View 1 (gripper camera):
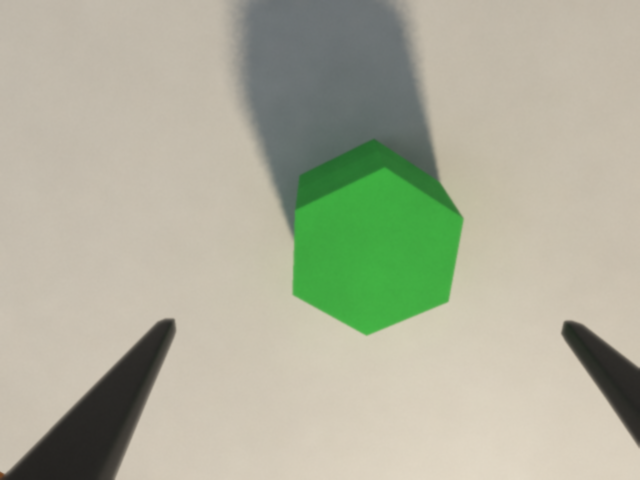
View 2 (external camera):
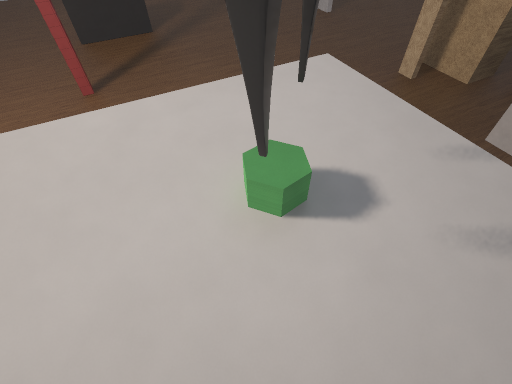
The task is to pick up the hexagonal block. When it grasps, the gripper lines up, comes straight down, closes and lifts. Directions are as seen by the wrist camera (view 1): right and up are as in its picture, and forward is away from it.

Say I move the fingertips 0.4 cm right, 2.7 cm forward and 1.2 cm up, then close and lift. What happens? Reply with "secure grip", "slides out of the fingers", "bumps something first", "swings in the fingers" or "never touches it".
never touches it
